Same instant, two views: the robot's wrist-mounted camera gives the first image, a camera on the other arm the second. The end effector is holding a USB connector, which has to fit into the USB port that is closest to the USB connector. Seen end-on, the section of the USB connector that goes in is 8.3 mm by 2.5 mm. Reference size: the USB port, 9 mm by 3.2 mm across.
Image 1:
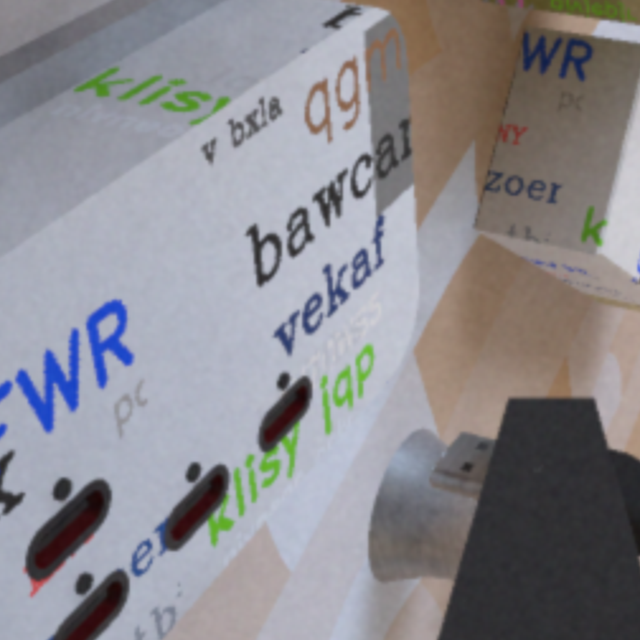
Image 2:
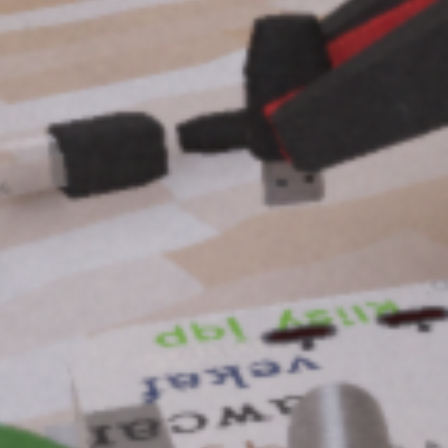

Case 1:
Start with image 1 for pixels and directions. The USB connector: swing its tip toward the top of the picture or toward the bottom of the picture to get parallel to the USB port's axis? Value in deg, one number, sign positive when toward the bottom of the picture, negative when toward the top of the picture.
0

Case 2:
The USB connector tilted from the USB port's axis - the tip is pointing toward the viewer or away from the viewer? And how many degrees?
0°

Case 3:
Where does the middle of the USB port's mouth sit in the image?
(285, 413)

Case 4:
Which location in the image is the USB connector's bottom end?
(446, 458)

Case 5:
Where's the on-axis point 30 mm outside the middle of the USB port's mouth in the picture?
(540, 482)

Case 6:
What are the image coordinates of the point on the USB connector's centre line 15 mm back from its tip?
(580, 495)

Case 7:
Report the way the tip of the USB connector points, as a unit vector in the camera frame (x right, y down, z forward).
[-0.92, -0.20, 0.33]

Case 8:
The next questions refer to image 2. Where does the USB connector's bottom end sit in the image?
(294, 201)

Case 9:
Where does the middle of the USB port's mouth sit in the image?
(299, 334)

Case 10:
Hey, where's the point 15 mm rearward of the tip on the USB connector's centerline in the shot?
(289, 92)

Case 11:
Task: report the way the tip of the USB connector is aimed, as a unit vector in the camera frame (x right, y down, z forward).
[0.05, 0.91, 0.42]

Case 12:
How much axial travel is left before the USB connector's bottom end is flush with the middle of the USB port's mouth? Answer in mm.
19.4 mm

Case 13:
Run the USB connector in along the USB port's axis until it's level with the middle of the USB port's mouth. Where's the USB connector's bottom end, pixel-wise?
(299, 333)

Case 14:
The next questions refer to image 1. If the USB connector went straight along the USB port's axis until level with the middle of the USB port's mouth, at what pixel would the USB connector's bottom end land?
(285, 414)
